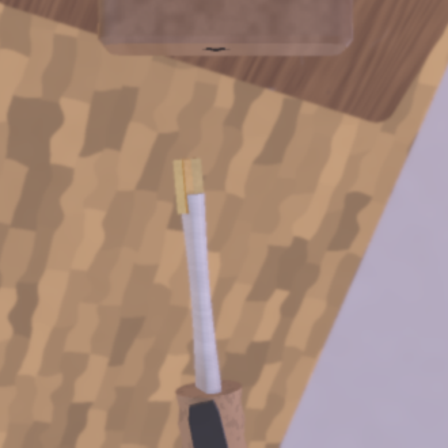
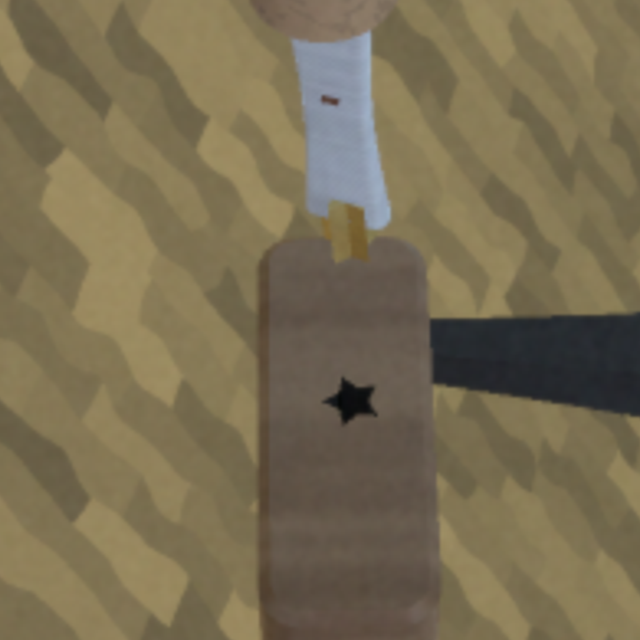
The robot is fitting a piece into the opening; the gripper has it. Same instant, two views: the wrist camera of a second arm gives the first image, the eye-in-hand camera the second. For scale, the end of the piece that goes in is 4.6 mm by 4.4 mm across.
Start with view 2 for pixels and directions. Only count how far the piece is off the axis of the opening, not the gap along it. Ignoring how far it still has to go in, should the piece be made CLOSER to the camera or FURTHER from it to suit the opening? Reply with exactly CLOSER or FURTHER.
CLOSER
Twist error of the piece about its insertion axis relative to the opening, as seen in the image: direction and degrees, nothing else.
clockwise 19°
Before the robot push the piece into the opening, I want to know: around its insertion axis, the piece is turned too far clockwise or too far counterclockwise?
Too far clockwise
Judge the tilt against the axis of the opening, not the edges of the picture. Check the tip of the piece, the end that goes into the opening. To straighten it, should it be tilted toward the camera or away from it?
Toward the camera
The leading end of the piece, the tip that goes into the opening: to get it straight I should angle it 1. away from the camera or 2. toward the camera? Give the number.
2
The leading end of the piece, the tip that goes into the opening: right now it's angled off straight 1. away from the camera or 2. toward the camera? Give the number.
1
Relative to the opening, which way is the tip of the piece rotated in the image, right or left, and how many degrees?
Right, 3 degrees
